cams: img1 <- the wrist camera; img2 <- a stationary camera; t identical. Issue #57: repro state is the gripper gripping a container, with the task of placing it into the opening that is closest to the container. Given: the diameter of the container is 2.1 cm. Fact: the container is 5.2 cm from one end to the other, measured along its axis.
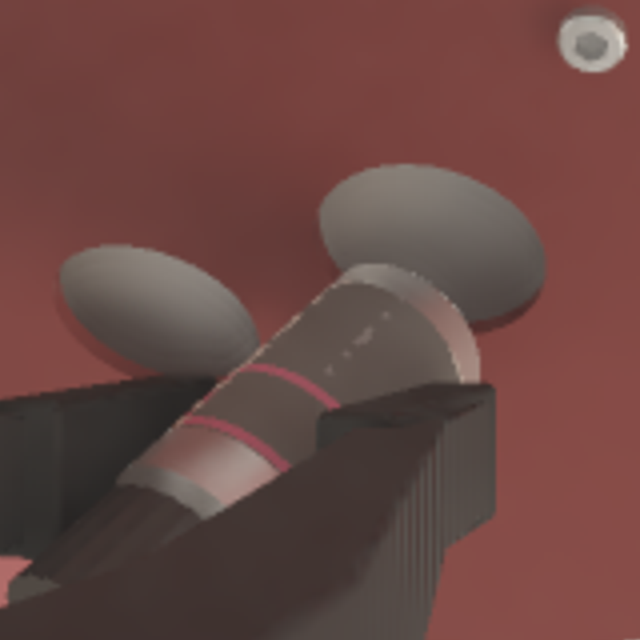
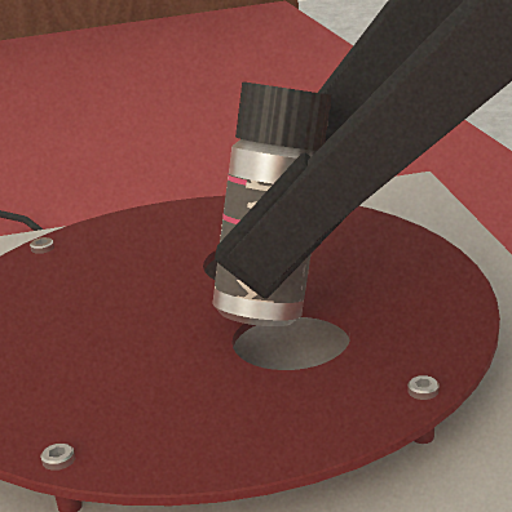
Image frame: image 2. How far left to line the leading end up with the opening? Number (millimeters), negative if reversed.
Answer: -7.8
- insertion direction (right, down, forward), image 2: [0.06, 0.83, 0.56]
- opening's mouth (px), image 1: x=429, y=255
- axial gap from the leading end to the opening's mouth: 4.2 mm
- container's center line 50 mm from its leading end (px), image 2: x=285, y=98
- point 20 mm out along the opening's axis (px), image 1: x=387, y=388
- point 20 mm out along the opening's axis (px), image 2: x=285, y=261
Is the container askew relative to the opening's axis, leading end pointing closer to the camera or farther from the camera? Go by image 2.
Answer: closer
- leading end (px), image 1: x=413, y=329
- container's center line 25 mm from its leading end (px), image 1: x=282, y=464
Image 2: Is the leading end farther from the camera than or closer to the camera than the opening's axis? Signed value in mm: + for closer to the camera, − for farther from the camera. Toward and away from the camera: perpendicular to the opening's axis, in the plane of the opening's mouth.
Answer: -3.7
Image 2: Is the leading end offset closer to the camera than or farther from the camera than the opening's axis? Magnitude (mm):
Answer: farther, 3.7 mm
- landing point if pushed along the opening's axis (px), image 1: x=421, y=304
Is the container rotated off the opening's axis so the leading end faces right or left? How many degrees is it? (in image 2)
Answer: left, 12.4 degrees
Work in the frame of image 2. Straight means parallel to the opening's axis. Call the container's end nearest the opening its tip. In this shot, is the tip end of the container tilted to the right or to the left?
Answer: It's tilted to the left.
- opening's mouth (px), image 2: x=291, y=337
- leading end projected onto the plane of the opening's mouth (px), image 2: x=257, y=332
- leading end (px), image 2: x=256, y=317
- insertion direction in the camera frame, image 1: [0.16, -0.68, 0.71]
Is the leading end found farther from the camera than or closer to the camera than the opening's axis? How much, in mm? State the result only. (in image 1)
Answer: farther, 8.6 mm
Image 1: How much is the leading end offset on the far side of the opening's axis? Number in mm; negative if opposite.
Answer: +8.6
